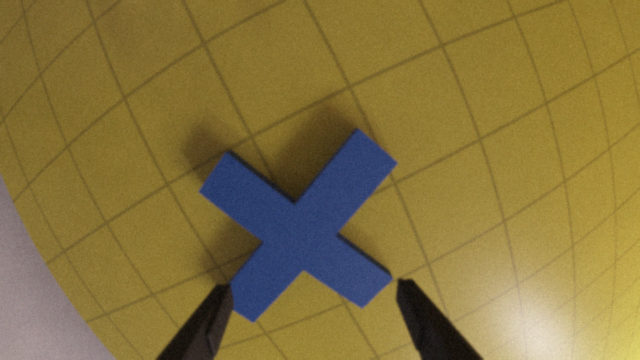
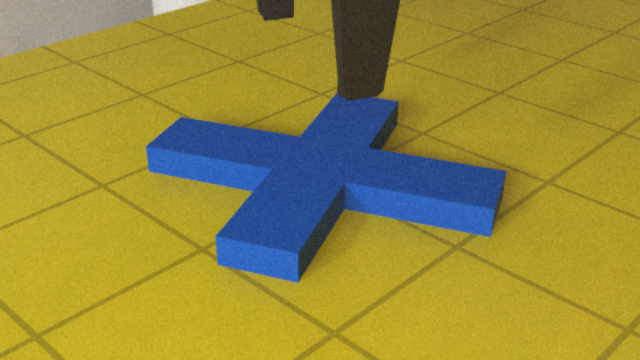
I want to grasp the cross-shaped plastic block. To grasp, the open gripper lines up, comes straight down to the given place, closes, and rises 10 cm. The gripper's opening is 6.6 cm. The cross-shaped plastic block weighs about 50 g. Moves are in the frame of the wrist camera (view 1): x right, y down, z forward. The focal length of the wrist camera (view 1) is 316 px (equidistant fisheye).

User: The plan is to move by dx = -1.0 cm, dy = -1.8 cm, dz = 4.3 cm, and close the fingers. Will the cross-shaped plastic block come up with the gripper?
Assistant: Yes
